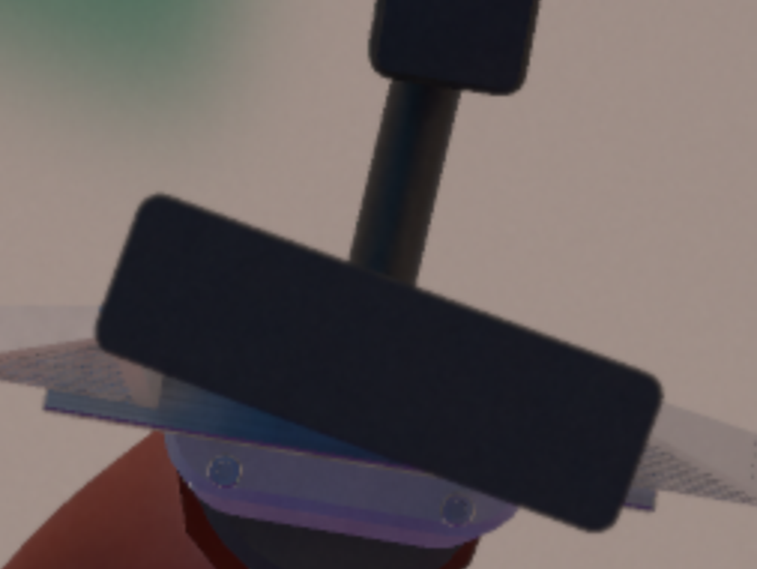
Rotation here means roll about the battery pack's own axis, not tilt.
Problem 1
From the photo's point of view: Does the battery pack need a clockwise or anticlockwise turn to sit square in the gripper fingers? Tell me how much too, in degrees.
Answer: Anticlockwise, 11.0°

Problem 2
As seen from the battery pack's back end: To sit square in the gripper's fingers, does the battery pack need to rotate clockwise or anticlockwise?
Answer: Clockwise

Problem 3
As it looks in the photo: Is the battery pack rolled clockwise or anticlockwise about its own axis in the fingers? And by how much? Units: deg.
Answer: Clockwise, 11.0°

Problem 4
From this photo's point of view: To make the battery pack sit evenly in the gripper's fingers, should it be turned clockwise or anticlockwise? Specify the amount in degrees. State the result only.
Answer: Anticlockwise, 11.0°
